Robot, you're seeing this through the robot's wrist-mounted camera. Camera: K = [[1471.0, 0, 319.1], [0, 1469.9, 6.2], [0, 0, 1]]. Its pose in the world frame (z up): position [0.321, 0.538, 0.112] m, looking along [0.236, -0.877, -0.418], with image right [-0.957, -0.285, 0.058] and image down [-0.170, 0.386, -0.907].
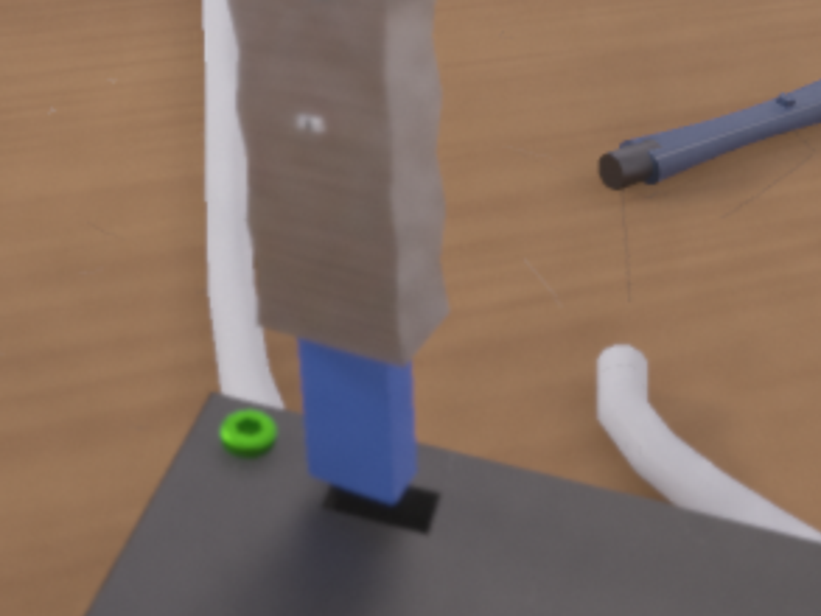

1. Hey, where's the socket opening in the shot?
(381, 500)

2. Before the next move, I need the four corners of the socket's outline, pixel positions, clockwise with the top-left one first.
(337, 466), (441, 493), (428, 536), (320, 507)

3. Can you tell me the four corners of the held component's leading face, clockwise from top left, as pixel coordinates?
(333, 448), (414, 475), (393, 504), (311, 476)

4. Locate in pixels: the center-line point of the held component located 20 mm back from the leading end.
(349, 268)

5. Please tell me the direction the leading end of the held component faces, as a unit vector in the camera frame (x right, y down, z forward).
[0.06, 0.92, 0.38]

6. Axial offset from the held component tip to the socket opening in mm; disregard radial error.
2 mm

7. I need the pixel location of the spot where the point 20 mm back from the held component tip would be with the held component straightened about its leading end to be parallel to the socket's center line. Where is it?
(381, 274)

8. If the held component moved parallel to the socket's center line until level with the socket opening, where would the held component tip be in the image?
(360, 495)

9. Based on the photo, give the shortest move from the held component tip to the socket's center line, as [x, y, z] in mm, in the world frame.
[-1.8, -0.1, 0.0]

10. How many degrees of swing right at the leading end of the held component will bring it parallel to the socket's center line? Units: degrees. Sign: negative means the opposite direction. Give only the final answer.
-7

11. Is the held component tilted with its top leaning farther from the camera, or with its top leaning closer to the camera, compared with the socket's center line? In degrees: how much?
2° farther

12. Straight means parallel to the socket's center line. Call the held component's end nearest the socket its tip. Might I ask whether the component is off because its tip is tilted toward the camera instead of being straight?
Yes

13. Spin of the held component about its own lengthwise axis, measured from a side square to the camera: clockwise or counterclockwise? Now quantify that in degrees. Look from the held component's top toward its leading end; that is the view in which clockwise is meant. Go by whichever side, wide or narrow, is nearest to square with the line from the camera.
31° clockwise

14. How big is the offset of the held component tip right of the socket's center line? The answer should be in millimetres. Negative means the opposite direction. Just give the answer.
-2

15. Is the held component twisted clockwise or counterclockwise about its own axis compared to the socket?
Clockwise

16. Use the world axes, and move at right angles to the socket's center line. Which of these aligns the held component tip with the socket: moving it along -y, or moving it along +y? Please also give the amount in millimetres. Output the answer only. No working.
0 mm

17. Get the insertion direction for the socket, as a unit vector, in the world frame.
[0.00, 0.00, -1.00]
